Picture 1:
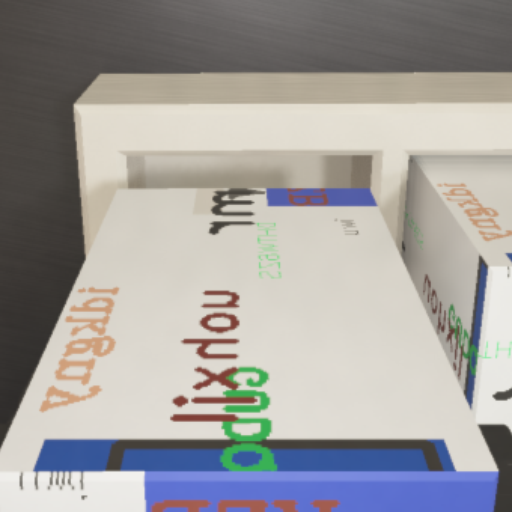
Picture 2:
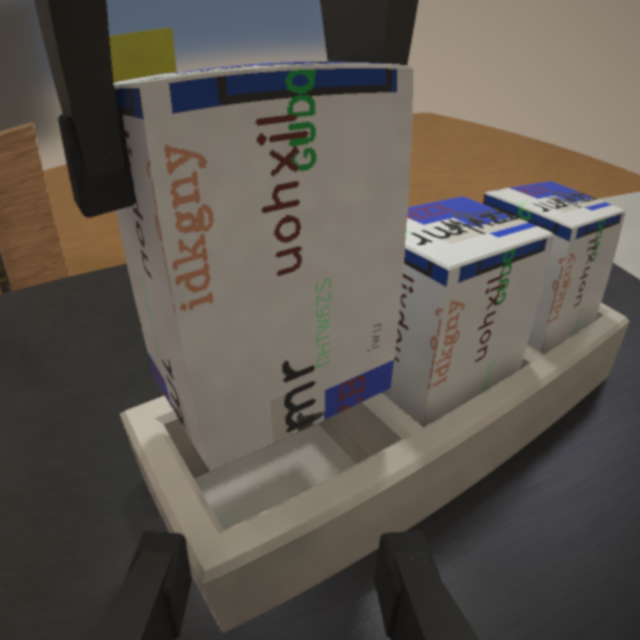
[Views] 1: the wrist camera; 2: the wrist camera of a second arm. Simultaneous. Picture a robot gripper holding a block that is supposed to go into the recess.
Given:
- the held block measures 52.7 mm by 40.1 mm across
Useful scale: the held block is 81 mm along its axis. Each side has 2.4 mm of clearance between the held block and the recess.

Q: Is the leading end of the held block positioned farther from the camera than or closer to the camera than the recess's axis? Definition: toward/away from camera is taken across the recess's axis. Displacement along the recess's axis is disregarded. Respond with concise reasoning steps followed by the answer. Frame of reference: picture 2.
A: Picture 2: tip at (268, 385), recess at (278, 428)
Picture 1: tip at (243, 272), recess at (249, 246)
Let g be the gap along the axis, d the offset away from picture 2's camera, and s the offset to the right in picture 2
s ≈ -1.9 mm
In picture 2 it looks 11.8 mm out along the axis: 0.71 g + 0.71 d + 0.01 s = 11.8
In picture 1 it looks 5.6 mm out along the axis: 0.44 g - 0.79 d + 0.42 s = 5.6
Solving: g = 15.9 mm, d = 0.8 mm
Final answer: farther
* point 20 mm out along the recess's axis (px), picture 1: (250, 288)
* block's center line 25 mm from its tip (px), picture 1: (243, 337)
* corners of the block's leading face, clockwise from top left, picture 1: (121, 190), (365, 189), (357, 348), (130, 348)
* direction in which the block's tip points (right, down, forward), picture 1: [0.00, -0.32, 0.95]
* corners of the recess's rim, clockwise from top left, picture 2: (161, 419), (317, 357), (403, 434), (223, 525)
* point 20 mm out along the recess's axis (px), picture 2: (274, 375)
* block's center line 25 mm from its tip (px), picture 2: (261, 306)
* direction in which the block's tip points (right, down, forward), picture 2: [0.05, 0.80, 0.60]
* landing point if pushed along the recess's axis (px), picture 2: (271, 426)
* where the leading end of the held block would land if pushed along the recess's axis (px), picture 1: (243, 240)

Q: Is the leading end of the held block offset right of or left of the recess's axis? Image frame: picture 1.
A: left
